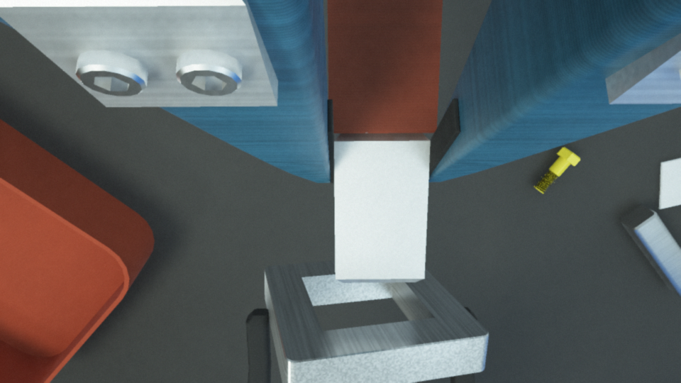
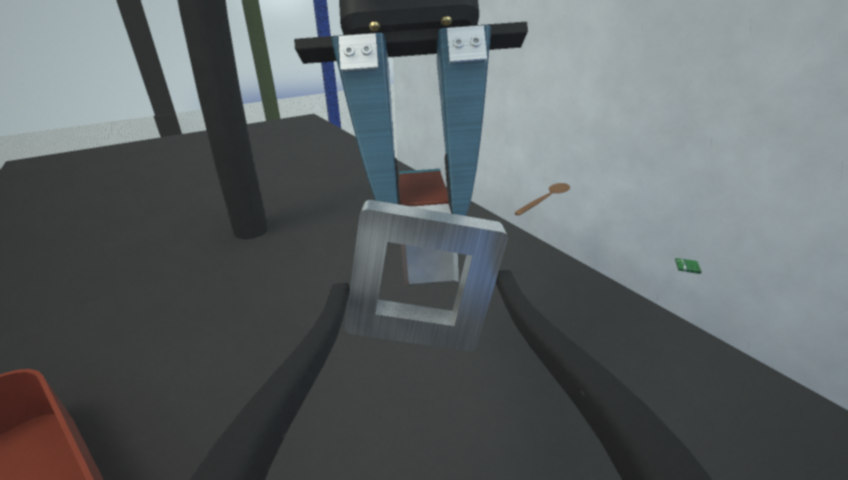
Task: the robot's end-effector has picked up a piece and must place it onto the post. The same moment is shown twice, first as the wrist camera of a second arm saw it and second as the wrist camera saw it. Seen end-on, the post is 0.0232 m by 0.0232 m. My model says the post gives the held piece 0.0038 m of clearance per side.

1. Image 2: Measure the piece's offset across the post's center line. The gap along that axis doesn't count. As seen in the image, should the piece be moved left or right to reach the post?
Right
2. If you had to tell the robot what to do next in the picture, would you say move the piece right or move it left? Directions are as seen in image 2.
I'd say move it right.
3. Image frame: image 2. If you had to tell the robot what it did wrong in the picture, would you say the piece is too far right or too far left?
I'd say it's too far left.
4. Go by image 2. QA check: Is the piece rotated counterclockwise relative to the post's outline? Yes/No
No
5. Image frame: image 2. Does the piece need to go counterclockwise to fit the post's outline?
Yes
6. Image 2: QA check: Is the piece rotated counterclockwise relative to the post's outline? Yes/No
No
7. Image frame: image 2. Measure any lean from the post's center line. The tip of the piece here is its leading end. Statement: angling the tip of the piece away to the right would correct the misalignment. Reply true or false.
false
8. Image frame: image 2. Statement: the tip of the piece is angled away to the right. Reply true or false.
true
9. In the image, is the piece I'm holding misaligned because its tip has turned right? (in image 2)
Yes
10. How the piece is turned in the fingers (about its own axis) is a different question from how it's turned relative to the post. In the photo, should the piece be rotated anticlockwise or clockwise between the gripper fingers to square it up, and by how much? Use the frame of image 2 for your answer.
It should be rotated 14° anticlockwise between the fingers.
